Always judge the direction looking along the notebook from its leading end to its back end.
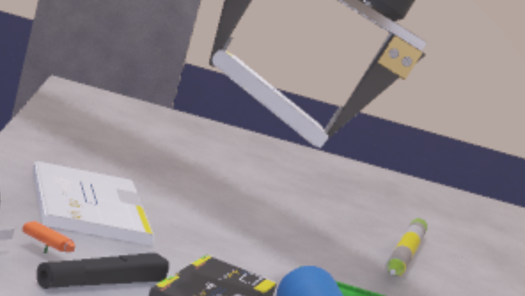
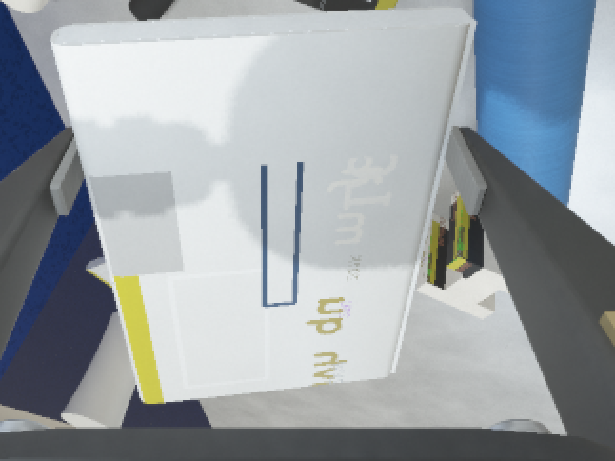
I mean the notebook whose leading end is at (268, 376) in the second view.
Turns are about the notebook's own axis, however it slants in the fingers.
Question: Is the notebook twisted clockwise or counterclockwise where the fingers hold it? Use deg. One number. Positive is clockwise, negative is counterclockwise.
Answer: +7

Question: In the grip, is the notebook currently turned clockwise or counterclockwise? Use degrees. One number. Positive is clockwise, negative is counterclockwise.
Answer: +7
